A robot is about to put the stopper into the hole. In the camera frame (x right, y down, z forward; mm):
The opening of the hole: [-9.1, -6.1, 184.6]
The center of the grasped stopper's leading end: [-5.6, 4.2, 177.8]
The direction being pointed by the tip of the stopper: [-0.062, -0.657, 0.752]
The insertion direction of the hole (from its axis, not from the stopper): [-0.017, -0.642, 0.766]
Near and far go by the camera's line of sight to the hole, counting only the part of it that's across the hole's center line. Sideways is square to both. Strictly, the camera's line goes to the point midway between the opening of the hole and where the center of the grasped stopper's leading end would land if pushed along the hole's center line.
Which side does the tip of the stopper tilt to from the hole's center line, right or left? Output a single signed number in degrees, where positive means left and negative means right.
+3

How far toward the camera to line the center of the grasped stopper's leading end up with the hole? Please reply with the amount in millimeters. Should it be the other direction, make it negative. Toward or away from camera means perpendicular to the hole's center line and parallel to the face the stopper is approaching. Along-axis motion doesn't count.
+3.4

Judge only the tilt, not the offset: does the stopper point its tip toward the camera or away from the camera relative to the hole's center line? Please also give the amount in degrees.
1° toward

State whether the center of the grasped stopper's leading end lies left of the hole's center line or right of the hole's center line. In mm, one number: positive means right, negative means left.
+3.4
